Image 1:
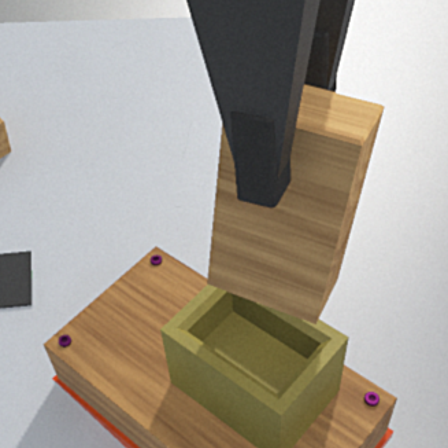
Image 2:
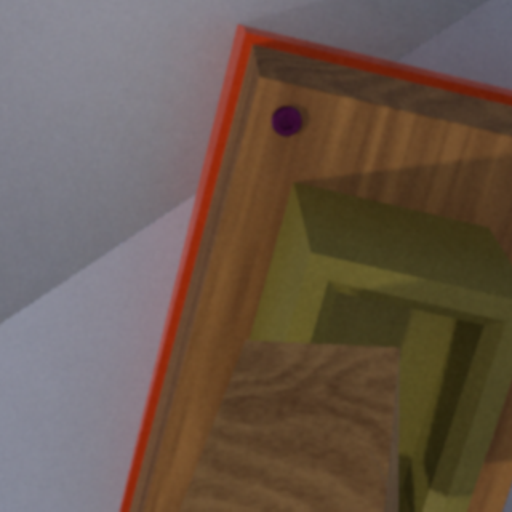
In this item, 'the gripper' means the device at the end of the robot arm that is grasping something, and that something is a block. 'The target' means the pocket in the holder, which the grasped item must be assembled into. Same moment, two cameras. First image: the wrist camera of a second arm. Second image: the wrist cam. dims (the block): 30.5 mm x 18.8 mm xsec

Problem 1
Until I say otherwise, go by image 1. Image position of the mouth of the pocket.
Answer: (252, 333)

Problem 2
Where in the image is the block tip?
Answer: (272, 284)

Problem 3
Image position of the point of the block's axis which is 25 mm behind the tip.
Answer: (286, 209)

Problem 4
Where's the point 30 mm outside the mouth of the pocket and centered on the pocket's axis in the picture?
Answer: (251, 263)

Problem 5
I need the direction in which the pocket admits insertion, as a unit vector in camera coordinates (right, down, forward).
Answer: [0.10, 0.64, 0.76]

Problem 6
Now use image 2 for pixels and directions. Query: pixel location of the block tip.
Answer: (322, 456)

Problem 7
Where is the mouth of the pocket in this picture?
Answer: (379, 421)

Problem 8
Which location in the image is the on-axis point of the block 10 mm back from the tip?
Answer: (315, 494)

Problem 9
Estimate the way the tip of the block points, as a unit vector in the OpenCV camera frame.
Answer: [0.20, -0.22, 0.95]

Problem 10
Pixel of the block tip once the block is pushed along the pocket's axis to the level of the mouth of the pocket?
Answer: (313, 408)

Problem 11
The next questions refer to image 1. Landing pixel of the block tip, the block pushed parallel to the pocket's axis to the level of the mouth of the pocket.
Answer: (271, 311)

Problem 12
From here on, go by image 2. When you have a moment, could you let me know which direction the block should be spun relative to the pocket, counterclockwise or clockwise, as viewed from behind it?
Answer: Clockwise

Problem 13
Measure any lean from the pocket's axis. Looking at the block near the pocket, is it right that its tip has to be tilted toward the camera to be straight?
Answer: Yes

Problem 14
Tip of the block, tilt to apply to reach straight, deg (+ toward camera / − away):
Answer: 5°

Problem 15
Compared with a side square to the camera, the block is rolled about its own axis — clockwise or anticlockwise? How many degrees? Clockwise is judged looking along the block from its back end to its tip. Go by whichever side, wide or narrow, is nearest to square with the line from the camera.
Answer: 10 deg anticlockwise

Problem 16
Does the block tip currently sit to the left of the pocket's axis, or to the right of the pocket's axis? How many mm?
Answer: 8.2 mm left

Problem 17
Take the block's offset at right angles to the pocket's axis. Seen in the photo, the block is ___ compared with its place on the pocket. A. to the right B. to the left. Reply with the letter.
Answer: B

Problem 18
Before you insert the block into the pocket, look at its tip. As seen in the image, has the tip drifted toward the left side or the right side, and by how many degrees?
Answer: The right side, 10 degrees

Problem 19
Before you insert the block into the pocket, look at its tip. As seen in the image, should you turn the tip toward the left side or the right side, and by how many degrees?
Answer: The left side, 10 degrees

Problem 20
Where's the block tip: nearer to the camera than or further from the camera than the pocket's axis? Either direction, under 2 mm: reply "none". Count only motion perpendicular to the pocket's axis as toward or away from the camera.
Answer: nearer

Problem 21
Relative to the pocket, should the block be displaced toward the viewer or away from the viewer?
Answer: Away from the viewer

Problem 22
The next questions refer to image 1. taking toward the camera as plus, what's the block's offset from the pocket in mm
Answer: -7.4 mm

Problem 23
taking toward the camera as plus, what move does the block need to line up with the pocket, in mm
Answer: +7.4 mm

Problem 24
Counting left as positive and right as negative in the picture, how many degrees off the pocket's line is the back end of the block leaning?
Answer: -7°

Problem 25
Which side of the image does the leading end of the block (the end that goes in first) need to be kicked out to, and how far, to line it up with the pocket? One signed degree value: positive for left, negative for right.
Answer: -7°
